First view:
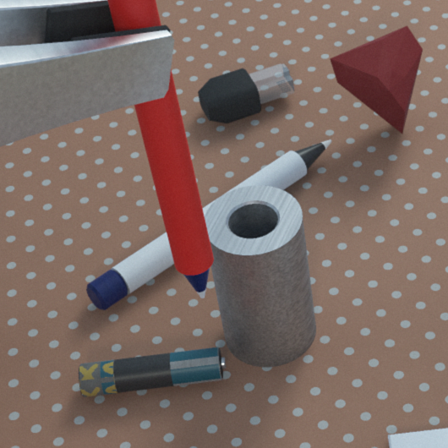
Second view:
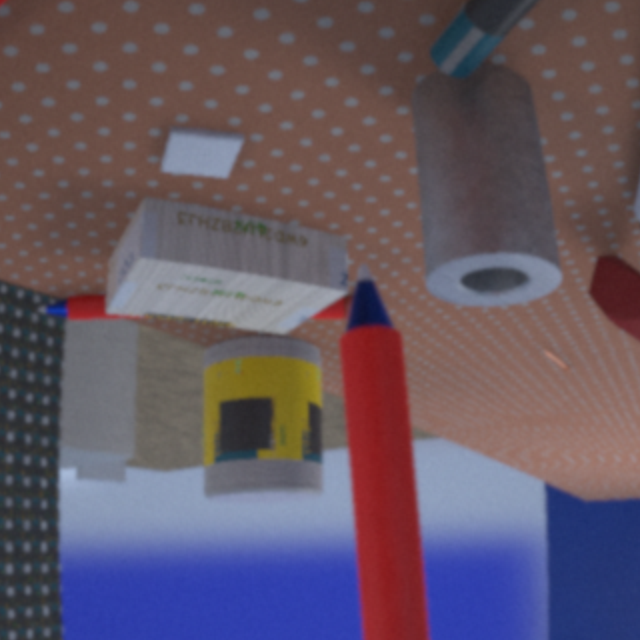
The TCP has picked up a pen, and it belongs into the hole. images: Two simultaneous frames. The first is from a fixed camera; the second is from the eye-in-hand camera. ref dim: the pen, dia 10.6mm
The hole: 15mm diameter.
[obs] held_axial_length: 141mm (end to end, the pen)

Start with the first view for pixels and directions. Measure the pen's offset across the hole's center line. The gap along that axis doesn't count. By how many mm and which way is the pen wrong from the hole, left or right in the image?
18.1 mm left
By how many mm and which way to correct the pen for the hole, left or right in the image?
18.1 mm right
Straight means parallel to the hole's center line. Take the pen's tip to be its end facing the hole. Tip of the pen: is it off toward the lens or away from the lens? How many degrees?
Toward the lens, 2.7°
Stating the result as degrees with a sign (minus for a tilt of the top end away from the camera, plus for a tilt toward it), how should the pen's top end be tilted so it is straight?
+2.7°
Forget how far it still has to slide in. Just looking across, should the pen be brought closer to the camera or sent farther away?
farther away
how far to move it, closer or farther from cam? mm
farther, 35.8 mm
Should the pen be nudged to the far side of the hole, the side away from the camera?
Yes
